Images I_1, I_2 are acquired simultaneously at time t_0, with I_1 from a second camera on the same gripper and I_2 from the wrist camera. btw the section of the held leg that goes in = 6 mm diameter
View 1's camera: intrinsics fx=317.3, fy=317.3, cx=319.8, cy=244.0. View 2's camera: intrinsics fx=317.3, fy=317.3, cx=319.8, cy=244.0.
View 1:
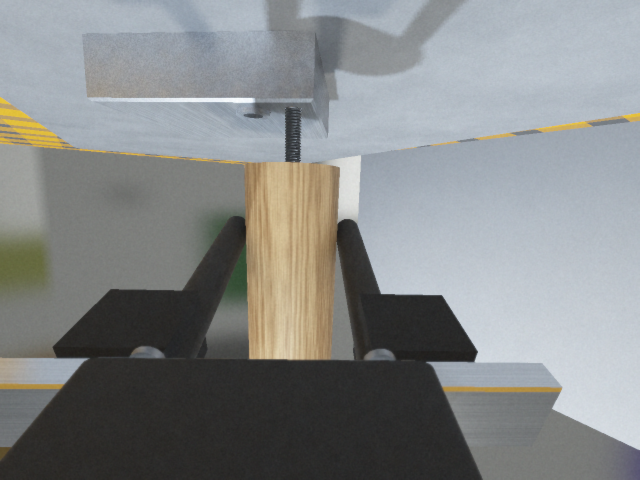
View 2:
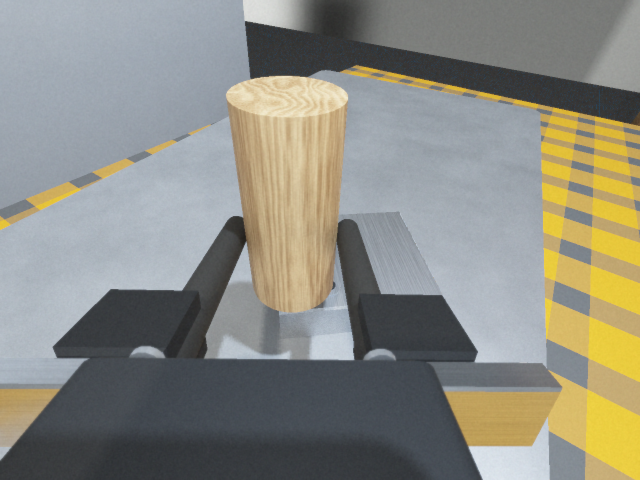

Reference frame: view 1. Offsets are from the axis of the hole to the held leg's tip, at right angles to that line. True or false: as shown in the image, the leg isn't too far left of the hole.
True
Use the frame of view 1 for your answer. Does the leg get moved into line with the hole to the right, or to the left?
left
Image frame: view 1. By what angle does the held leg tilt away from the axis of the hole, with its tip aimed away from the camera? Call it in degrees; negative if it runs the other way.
0
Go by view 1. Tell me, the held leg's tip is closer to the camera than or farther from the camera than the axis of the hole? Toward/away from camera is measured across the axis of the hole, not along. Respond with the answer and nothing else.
Closer
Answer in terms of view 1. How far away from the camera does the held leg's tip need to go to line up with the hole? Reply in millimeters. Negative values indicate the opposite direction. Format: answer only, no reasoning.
15.7
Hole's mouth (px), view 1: [253, 116]
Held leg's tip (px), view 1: [293, 108]
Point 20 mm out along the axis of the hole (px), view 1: [253, 168]
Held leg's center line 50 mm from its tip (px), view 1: [291, 250]
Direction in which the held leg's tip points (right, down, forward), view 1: [0.02, -0.99, -0.15]
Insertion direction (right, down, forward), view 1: [0.03, -0.99, -0.15]
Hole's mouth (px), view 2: [328, 284]
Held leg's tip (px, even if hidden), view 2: [294, 307]
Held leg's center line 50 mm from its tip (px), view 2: [291, 223]
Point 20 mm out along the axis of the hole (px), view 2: [330, 256]
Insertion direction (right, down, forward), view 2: [-0.04, 0.73, 0.68]
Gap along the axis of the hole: 0.2 mm
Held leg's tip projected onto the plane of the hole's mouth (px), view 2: [294, 307]
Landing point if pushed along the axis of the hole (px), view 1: [293, 108]
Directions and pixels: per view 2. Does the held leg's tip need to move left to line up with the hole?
No
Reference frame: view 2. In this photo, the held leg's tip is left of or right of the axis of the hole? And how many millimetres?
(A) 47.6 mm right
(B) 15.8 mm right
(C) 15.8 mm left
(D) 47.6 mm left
C
